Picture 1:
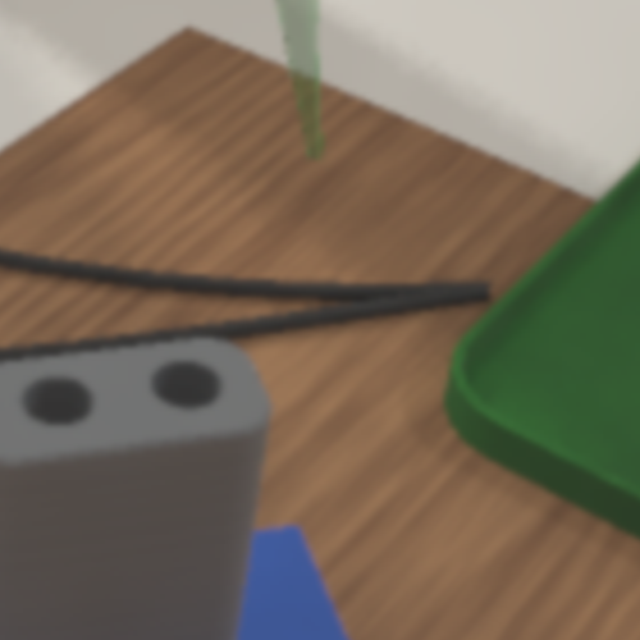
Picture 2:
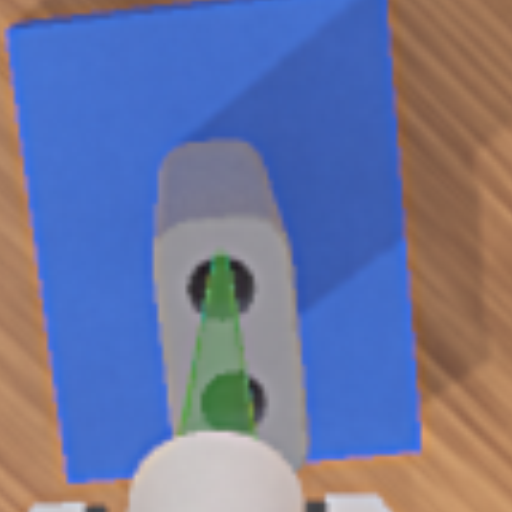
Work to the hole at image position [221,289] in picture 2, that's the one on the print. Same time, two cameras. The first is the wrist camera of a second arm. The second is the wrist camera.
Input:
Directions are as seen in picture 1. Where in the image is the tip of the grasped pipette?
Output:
(314, 157)

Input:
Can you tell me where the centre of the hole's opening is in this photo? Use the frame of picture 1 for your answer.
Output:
(186, 384)

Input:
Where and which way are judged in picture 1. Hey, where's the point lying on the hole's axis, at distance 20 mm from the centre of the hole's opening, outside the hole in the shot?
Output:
(197, 276)

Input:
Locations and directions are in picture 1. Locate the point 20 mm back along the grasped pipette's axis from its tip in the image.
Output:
(300, 30)

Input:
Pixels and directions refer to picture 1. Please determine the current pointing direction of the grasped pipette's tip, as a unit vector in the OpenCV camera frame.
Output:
[0.20, 0.79, 0.59]

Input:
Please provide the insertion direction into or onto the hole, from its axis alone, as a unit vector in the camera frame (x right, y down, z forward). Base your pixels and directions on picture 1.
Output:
[0.00, 0.79, 0.61]

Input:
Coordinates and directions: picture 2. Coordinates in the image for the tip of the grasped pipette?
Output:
(221, 255)

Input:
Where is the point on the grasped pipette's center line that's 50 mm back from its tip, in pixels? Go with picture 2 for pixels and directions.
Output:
(216, 473)

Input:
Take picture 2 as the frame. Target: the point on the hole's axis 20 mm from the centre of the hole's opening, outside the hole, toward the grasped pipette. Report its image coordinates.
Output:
(225, 325)

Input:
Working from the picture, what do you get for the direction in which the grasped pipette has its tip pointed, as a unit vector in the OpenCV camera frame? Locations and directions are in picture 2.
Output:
[0.09, -0.41, 0.91]

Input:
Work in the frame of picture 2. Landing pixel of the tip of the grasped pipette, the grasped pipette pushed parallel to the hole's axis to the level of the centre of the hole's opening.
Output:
(213, 196)

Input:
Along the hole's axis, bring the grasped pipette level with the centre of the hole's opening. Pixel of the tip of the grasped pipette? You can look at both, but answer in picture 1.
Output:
(284, 373)

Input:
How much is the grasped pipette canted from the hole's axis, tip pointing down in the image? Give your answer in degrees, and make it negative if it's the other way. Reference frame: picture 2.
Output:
-11

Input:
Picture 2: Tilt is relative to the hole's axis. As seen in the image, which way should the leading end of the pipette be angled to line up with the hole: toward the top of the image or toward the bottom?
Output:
bottom

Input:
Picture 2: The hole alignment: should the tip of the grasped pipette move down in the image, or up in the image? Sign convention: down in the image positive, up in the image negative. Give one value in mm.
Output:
15.1

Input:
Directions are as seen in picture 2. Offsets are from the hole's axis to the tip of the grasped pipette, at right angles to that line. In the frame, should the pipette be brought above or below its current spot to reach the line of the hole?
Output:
Below

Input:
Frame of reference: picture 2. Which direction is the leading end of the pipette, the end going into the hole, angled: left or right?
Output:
right

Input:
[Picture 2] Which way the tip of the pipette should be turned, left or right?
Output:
It should be turned to the left.
